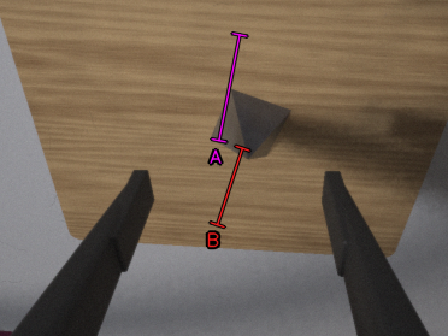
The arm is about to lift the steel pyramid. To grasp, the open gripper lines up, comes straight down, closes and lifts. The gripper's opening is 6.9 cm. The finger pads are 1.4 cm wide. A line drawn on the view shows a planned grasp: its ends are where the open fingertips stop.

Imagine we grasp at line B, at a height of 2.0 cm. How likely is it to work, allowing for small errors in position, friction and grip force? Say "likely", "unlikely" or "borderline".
unlikely
